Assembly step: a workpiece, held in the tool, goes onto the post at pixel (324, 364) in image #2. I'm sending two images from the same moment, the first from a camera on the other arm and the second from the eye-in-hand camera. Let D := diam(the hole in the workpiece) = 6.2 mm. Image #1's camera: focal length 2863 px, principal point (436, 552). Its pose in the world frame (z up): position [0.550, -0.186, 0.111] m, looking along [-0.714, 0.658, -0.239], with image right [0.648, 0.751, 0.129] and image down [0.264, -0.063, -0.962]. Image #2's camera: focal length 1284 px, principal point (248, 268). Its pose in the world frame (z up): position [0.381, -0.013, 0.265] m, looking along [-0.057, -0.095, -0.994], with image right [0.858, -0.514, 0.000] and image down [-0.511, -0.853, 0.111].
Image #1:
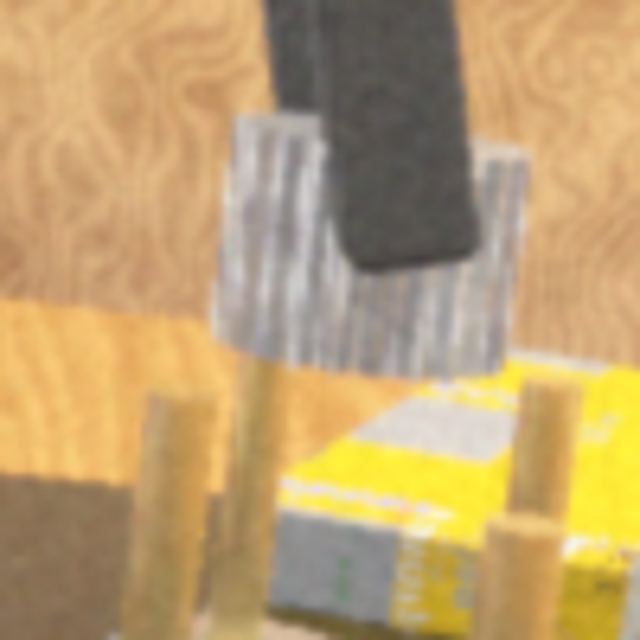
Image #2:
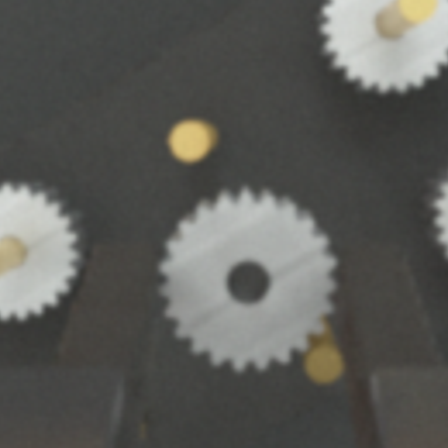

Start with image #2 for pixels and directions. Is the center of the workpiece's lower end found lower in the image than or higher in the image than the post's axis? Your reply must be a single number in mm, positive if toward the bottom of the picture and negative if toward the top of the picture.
-15.6
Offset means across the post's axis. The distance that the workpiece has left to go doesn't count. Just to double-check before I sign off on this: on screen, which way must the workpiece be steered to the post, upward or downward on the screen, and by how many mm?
Downward, 15.6 mm
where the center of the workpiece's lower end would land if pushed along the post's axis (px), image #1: (353, 380)
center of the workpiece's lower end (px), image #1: (357, 350)
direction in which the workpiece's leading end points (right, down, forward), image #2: [0.00, -0.11, 0.99]
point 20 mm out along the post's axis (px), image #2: (332, 391)
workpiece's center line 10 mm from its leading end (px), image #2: (248, 275)
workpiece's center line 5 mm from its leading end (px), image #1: (364, 291)
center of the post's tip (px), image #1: (182, 392)
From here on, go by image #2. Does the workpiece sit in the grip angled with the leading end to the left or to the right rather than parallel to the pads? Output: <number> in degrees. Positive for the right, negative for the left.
0
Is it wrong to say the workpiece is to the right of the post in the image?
Yes
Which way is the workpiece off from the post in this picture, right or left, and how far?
Left, 11.9 mm
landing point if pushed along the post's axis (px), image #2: (248, 266)
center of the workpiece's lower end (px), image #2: (248, 268)
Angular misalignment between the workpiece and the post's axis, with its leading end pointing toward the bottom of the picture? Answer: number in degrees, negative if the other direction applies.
0
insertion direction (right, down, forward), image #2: [0.00, -0.11, 0.99]
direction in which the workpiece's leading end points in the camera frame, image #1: [-0.13, 0.96, 0.24]
